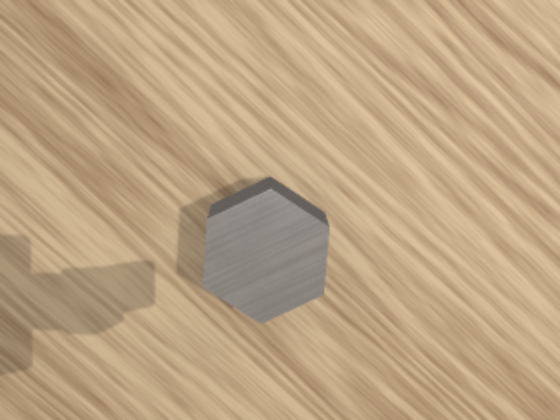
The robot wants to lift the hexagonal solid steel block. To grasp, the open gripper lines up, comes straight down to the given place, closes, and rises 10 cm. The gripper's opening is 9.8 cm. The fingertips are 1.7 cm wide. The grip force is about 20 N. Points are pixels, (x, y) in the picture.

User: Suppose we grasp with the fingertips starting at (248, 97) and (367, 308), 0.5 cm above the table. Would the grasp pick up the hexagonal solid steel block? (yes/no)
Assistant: no
